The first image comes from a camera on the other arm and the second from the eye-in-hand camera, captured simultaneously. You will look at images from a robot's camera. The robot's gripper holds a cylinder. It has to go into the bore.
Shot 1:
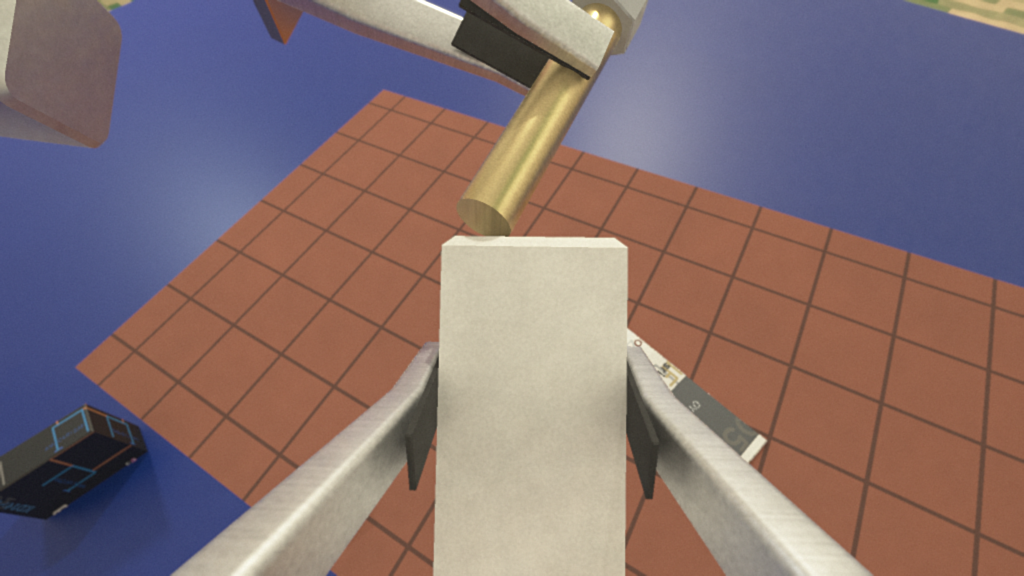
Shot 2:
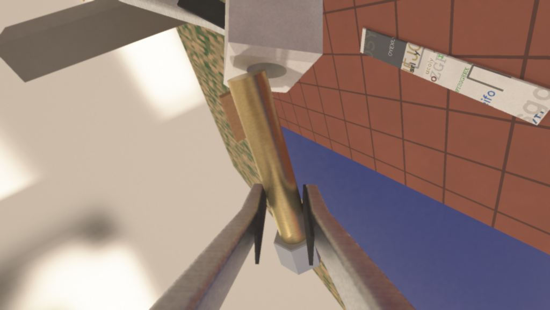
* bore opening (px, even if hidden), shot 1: (509, 244)
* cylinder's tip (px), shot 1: (483, 219)
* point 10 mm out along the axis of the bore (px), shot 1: (510, 203)
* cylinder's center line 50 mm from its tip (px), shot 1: (568, 77)
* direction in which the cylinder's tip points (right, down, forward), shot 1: [-0.43, 0.81, -0.39]
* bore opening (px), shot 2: (266, 71)
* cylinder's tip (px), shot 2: (246, 75)
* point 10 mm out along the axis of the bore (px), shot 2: (266, 97)
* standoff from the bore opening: 4 mm
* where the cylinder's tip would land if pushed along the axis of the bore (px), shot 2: (246, 62)
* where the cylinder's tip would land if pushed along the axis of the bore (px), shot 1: (482, 239)

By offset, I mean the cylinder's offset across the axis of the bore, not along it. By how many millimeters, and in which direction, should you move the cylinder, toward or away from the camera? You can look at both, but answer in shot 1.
8 mm away from the camera

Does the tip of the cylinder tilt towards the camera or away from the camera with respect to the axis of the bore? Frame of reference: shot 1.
towards

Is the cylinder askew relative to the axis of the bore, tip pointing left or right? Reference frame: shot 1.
left
